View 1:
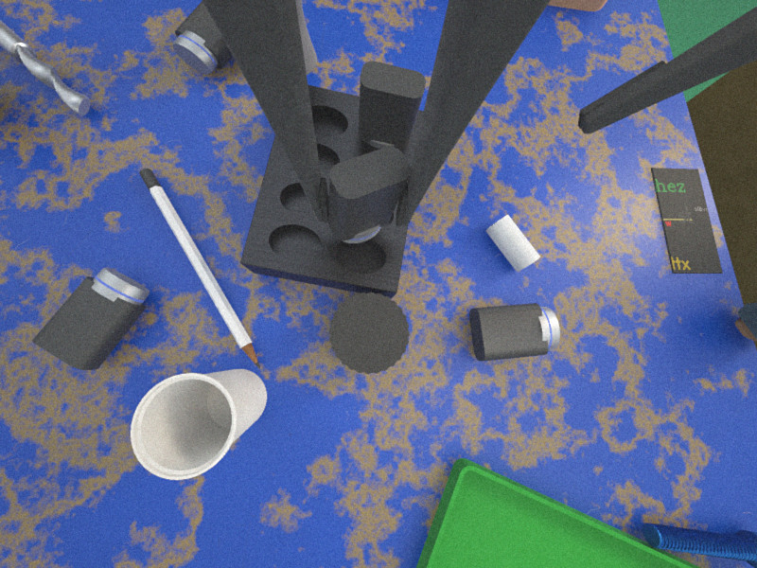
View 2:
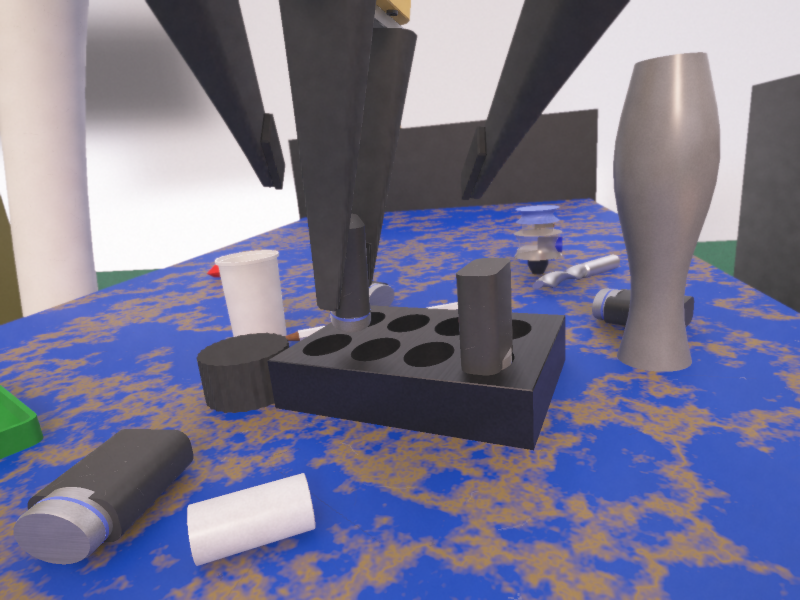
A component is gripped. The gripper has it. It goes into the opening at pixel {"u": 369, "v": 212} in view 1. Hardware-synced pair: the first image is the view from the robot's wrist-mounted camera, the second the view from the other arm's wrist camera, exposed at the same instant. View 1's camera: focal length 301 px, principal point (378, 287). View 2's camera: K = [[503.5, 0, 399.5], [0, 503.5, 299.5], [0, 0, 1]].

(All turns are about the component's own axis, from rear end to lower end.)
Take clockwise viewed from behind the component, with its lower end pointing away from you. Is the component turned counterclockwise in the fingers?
yes
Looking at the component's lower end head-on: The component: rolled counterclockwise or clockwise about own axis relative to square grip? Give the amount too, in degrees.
29° clockwise
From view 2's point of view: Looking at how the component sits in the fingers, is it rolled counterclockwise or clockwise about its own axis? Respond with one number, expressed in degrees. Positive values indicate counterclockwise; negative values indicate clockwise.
+29
